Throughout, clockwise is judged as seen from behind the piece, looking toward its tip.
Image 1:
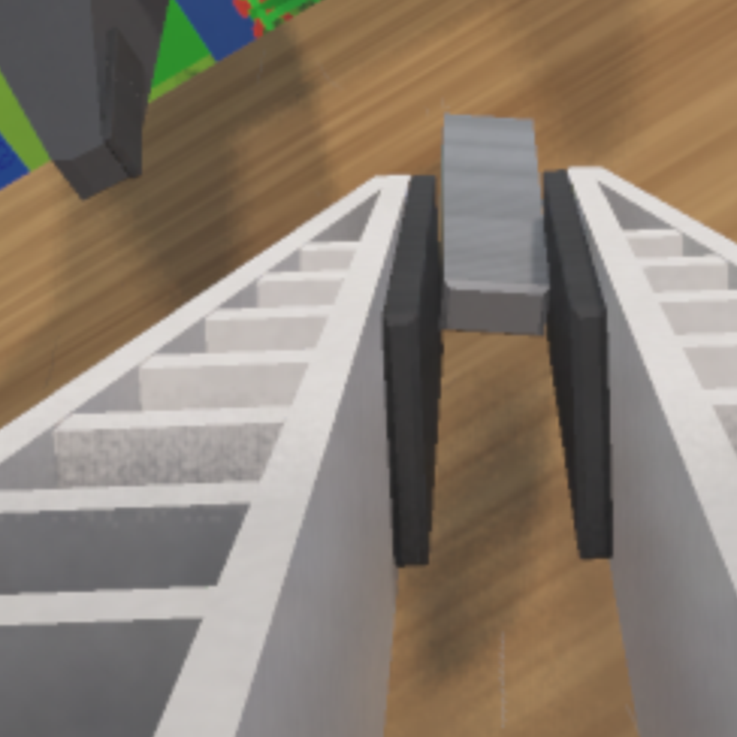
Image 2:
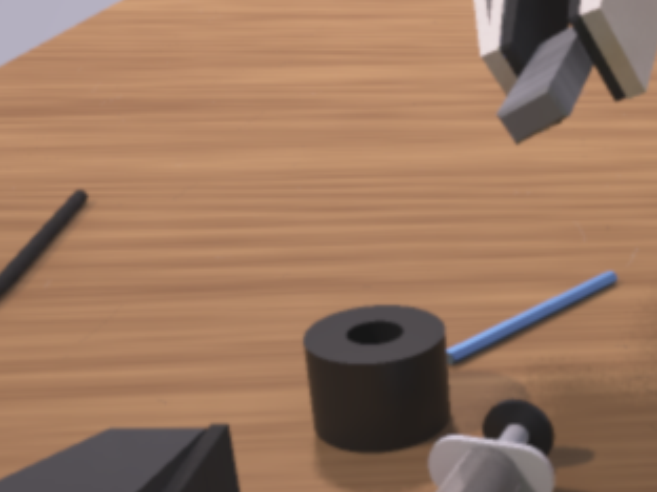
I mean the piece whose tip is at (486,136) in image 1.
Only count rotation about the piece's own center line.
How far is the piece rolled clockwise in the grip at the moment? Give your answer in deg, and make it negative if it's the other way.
7

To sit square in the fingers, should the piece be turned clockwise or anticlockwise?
Anticlockwise
